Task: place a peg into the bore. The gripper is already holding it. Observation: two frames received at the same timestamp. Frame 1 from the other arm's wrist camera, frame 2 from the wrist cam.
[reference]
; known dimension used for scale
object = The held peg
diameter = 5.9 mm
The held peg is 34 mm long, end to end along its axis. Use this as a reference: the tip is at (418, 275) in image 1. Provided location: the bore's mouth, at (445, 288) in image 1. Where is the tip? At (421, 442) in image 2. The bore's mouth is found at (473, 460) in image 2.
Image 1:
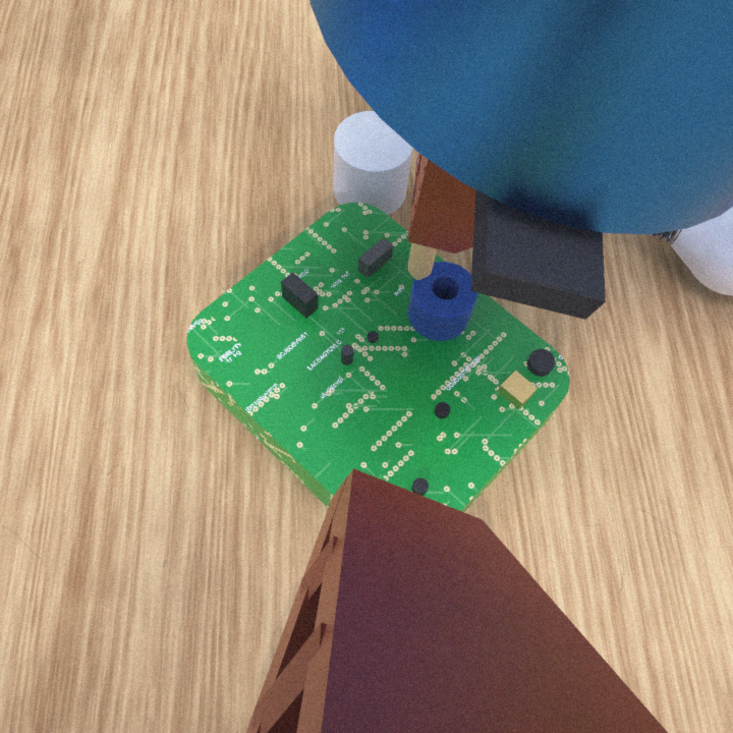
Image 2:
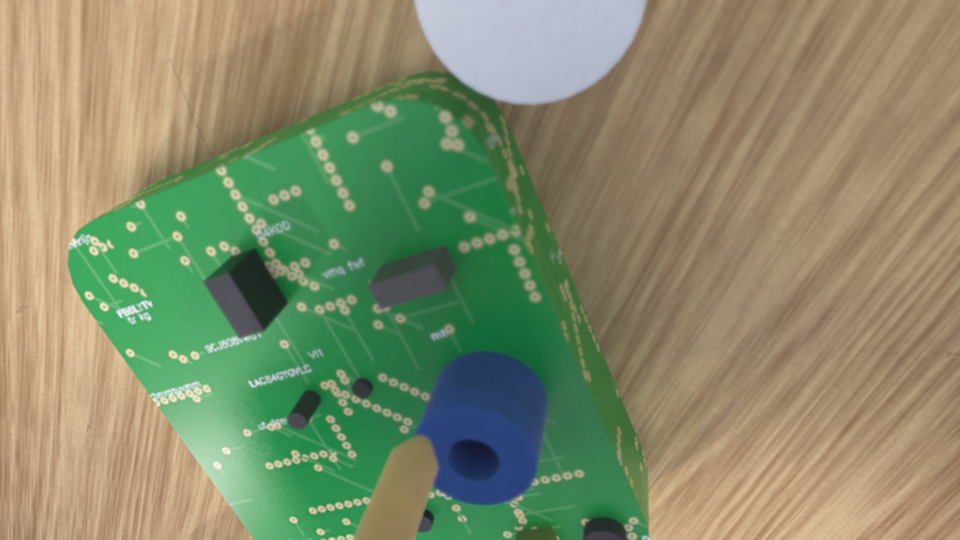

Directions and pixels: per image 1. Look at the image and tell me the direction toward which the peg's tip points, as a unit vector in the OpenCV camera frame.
[-0.05, 0.44, 0.90]

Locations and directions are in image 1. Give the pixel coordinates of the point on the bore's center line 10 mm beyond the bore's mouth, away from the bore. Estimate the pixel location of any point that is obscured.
(451, 265)

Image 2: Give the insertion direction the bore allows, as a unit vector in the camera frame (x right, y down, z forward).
[0.19, -0.46, 0.87]

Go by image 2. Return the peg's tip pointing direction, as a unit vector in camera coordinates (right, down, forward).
[0.19, -0.46, 0.87]

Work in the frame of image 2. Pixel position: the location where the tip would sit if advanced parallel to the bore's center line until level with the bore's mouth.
(427, 428)

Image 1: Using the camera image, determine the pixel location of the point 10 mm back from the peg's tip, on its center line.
(423, 252)

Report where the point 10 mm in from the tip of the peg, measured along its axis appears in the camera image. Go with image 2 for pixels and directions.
(397, 504)

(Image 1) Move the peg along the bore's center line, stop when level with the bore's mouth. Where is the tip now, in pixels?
(417, 281)
